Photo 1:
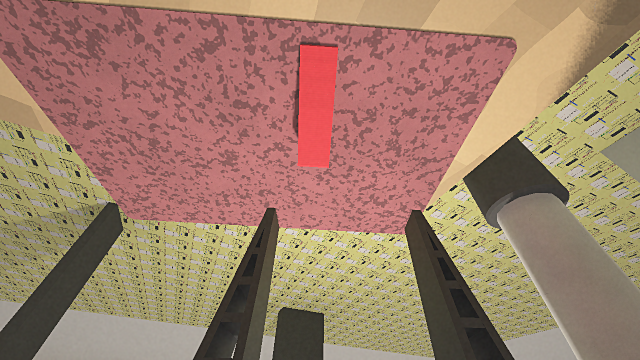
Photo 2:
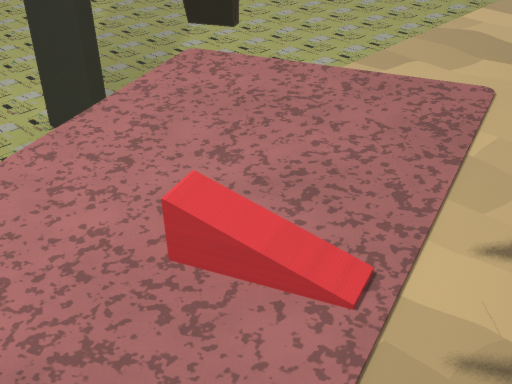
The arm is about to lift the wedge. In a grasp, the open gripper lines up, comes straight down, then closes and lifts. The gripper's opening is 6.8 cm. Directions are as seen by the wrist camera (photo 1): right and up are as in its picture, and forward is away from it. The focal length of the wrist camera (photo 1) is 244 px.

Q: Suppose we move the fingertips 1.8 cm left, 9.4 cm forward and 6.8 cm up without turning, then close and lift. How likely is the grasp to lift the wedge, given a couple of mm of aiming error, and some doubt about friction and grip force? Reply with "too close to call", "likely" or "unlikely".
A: too close to call

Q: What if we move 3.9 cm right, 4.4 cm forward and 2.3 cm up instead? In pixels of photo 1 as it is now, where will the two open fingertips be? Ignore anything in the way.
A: [343, 176] and [441, 177]

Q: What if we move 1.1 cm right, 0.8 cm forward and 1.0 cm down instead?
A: [300, 233] and [423, 235]
